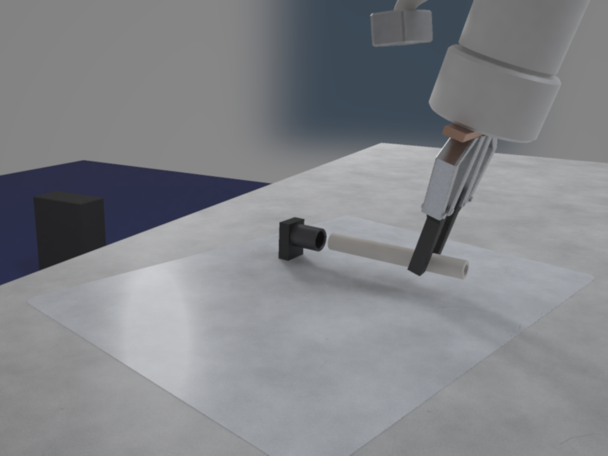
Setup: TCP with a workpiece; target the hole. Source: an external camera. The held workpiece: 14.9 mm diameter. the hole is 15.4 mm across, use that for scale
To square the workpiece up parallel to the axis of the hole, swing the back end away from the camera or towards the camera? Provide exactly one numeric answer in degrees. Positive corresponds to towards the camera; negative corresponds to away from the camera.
0

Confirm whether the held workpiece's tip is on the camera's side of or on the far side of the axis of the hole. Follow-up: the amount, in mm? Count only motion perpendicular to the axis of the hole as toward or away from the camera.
far side, 1.5 mm

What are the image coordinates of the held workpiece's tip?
(332, 241)

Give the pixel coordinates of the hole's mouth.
(320, 240)

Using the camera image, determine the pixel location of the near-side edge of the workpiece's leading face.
(328, 240)

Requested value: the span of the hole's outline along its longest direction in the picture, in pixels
18 px

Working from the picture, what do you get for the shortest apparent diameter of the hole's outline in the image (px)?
9 px

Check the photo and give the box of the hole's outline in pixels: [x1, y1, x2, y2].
[316, 231, 325, 248]

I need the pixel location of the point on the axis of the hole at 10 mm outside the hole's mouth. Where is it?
(330, 242)

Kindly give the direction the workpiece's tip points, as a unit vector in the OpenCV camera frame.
[-0.84, -0.18, 0.52]

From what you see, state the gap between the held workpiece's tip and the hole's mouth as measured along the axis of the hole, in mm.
10.2 mm

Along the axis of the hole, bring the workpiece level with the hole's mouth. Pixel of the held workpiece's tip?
(321, 238)

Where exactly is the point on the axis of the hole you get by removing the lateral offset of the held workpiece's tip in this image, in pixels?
(330, 242)

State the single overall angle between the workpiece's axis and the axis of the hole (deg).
0°
